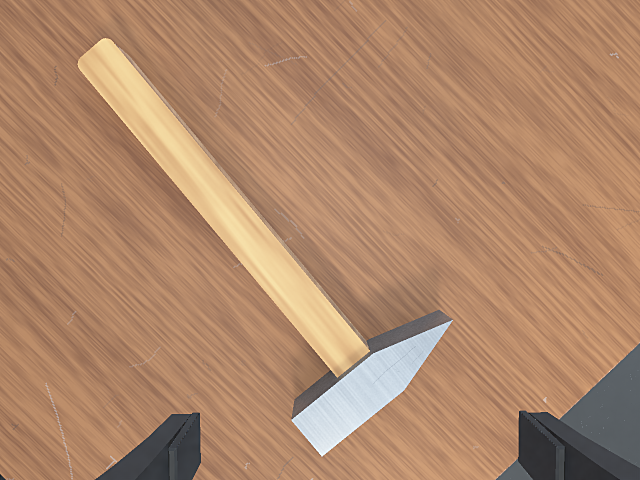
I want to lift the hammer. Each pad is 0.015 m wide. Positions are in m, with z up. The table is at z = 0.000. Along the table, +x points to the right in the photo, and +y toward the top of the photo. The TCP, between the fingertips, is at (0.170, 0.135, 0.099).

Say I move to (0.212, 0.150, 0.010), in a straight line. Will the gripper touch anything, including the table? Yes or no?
Yes

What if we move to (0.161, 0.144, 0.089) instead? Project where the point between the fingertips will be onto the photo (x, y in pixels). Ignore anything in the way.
(325, 389)

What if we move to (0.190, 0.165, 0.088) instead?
(422, 321)

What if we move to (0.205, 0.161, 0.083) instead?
(466, 330)

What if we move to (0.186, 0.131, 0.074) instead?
(399, 410)
